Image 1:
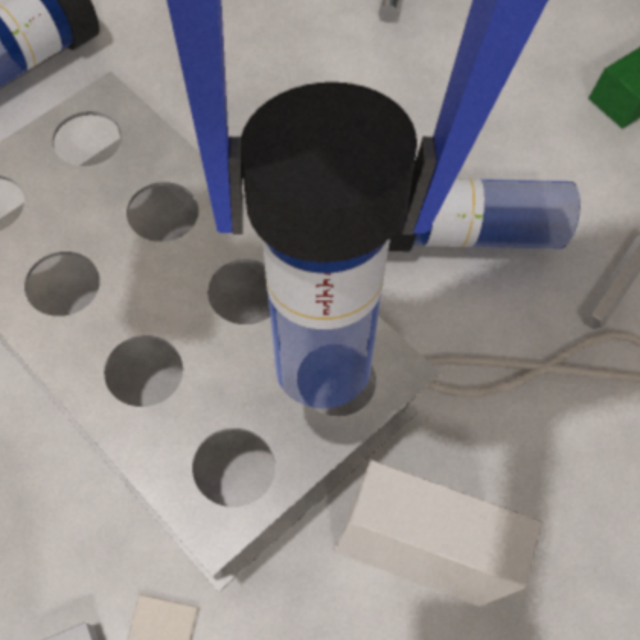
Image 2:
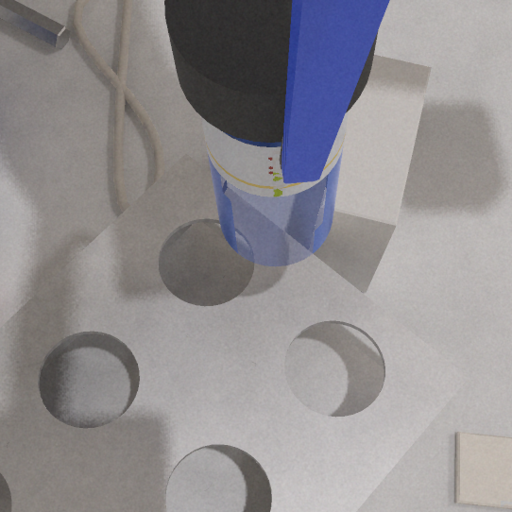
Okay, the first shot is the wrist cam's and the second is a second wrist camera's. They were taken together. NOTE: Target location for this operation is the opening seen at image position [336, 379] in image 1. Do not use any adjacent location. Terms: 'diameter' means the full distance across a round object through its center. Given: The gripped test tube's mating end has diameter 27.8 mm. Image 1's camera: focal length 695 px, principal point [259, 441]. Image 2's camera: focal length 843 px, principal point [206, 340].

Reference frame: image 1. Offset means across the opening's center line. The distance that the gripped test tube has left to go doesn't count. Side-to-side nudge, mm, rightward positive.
5.1 mm
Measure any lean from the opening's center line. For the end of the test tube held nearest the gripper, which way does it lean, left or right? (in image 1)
left
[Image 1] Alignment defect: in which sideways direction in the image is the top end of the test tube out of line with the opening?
Left
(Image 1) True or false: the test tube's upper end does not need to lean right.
false
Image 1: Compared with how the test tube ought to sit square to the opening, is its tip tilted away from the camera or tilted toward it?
Toward it
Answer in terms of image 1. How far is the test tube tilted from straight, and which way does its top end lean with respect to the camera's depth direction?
4 degrees, top end away from the camera
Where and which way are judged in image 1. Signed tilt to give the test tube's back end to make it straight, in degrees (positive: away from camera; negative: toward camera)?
-4°
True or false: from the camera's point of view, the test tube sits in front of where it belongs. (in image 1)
True
